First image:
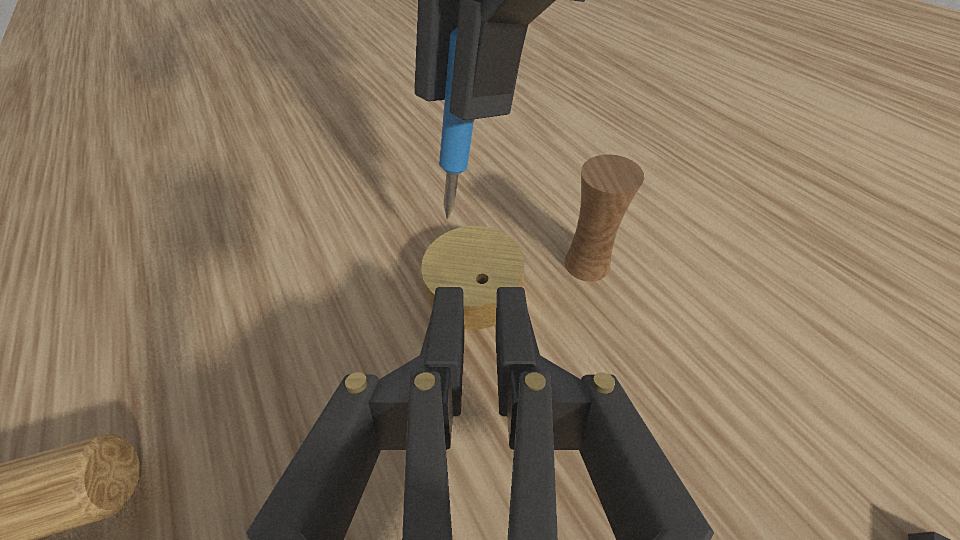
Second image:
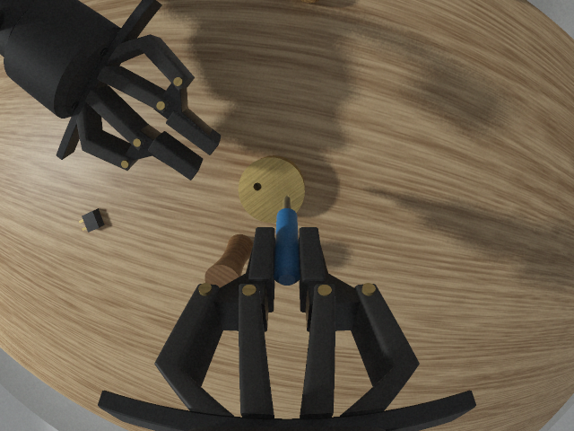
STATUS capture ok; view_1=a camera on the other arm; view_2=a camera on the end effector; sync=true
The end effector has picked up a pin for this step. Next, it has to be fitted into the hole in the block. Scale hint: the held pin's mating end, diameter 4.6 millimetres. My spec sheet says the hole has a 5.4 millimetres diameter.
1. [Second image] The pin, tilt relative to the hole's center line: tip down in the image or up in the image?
Up
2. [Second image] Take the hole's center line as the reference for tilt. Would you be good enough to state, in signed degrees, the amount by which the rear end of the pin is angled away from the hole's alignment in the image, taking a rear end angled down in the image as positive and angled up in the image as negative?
+18°
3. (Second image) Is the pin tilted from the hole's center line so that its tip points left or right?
Left
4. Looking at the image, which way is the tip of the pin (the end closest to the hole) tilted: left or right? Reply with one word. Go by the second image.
left
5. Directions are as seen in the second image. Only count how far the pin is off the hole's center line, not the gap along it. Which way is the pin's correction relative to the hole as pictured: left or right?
Left
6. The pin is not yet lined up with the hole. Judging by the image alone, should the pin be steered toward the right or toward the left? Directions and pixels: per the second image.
Toward the left
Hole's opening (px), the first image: [482, 278]
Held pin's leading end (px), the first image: [447, 218]
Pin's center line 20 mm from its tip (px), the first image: [452, 173]
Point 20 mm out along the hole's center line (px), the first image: [480, 247]
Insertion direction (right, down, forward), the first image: [0.04, 0.61, 0.79]
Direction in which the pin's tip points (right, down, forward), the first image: [-0.15, 0.78, 0.61]
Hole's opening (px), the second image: [257, 186]
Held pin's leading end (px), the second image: [286, 194]
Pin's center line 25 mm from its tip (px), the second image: [286, 218]
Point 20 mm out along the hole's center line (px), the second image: [252, 192]
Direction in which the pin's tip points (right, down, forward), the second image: [0.00, -0.56, 0.83]
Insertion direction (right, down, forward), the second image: [0.05, -0.28, 0.96]
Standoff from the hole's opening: 0.0200 m
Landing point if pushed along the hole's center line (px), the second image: [288, 188]
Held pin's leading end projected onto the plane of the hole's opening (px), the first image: [452, 250]
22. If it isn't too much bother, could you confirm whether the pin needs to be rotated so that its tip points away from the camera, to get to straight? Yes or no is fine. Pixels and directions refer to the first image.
Yes
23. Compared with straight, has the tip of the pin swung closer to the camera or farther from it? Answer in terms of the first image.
closer
